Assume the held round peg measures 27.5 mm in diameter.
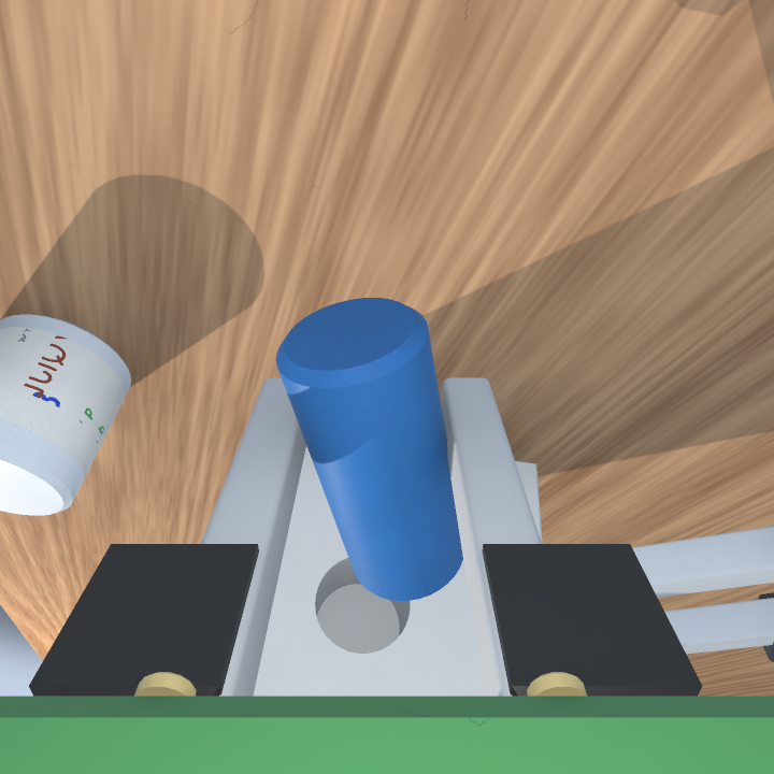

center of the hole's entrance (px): [363, 601]
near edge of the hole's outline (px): [348, 651]
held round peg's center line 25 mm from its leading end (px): [389, 482]
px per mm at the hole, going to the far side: 3.3
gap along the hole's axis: 4.7 cm
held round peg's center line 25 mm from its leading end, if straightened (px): [424, 509]
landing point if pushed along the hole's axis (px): [388, 610]
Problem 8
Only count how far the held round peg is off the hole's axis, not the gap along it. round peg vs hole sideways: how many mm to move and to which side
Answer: 8 mm, left
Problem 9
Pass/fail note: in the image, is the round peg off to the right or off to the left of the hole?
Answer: Off to the right
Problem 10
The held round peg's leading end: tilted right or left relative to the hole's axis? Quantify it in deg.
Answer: 20° right
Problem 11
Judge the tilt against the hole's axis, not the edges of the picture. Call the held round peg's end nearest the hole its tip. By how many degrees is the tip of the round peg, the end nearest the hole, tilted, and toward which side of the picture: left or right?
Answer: 20° to the right
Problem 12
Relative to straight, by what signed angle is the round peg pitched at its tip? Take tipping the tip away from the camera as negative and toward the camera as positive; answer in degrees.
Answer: +11°
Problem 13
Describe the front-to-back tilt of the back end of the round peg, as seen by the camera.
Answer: Leaning away from the camera
